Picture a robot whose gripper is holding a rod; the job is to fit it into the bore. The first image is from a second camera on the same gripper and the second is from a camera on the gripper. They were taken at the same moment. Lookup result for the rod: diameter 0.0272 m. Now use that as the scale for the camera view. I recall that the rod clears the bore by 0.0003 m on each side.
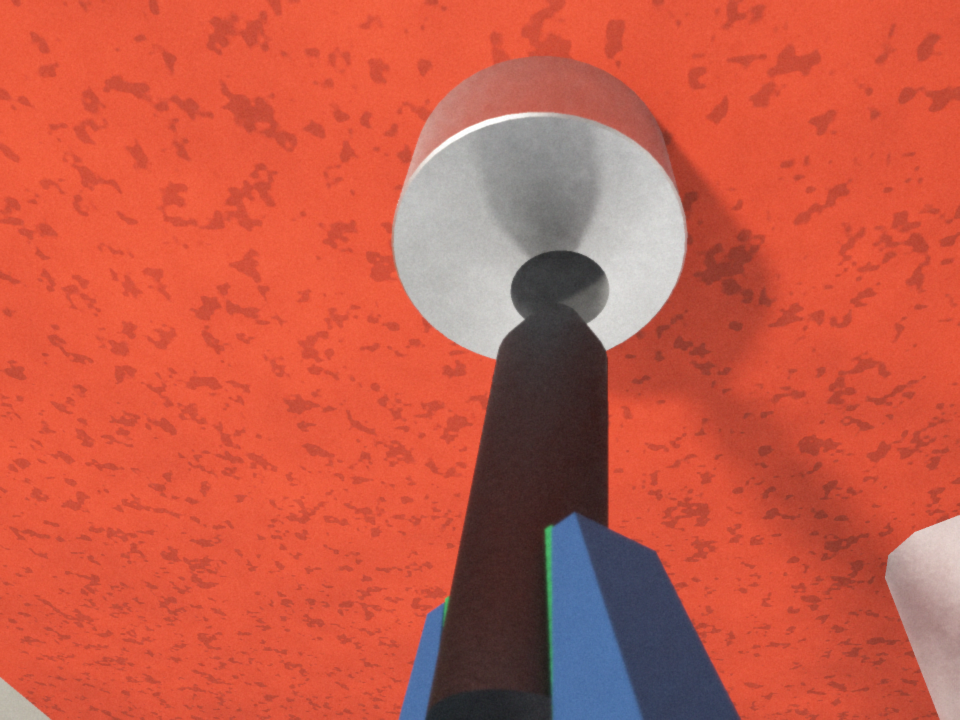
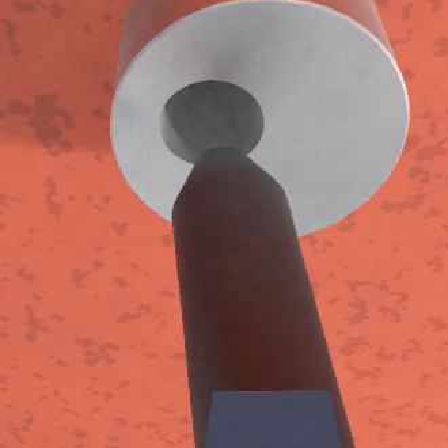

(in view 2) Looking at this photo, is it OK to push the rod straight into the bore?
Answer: No. Tilt the rod's back end 5° left, pivoting on its tip. Move the rod 2 mm left and 1 mm towards the camera. Then push it straight in.
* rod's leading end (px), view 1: [555, 325]
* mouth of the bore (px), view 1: [559, 292]
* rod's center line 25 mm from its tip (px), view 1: [549, 385]
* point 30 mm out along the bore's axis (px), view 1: [560, 362]
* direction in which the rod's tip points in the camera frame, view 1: [0.14, -0.61, 0.78]
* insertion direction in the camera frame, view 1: [0.07, -0.66, 0.75]
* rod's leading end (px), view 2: [222, 168]
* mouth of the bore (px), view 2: [211, 125]
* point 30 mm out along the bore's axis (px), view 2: [214, 200]
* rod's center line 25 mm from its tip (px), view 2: [235, 238]
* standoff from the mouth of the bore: 18 mm
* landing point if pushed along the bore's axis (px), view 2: [220, 127]
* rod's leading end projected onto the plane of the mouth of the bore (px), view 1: [555, 286]
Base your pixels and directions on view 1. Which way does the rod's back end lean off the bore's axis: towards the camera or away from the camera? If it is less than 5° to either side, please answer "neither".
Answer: neither
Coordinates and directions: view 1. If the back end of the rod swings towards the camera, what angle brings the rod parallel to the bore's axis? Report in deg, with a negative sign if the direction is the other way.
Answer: -4
